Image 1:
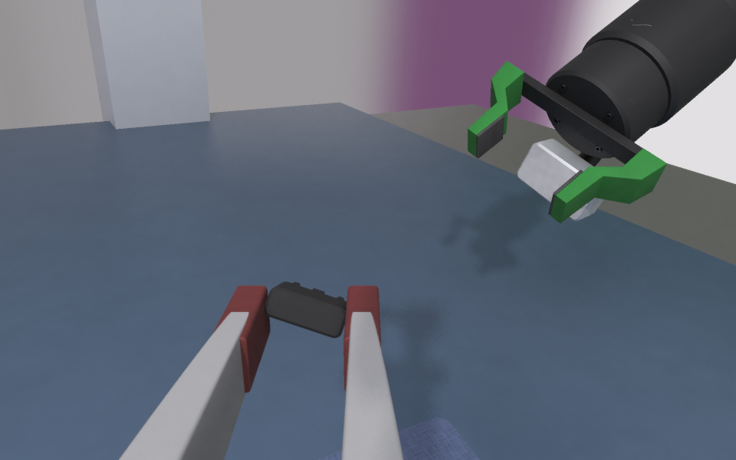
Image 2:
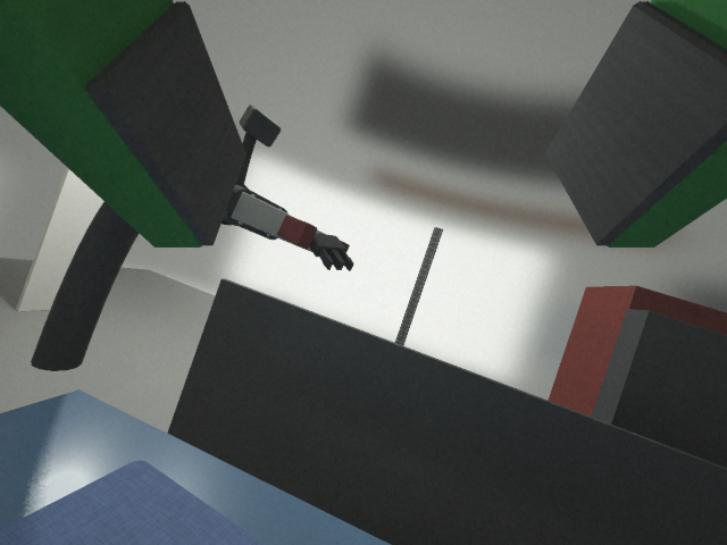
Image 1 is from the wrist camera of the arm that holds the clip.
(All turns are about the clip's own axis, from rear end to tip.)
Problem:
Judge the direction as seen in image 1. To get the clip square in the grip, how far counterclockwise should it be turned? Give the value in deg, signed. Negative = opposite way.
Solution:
18
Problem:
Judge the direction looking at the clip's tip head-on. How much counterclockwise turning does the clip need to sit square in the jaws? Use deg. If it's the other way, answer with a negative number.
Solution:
-18
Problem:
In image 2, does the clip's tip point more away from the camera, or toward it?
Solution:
toward
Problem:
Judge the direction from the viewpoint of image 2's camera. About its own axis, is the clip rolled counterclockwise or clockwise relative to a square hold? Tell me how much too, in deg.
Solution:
counterclockwise, 18 degrees
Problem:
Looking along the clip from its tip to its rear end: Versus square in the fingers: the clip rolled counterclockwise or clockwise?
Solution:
counterclockwise
